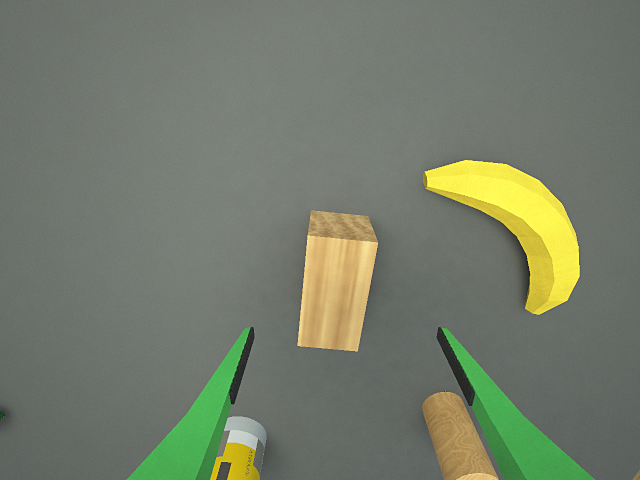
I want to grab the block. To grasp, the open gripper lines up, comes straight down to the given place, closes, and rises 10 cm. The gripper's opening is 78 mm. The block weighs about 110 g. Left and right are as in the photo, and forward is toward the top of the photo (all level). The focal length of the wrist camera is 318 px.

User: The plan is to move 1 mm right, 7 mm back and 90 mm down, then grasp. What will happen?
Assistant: It's held firmly, and lifts cleanly.

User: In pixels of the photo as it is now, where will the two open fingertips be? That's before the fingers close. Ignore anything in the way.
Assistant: (282, 255) and (394, 255)

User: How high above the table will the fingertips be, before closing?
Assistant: 27 mm
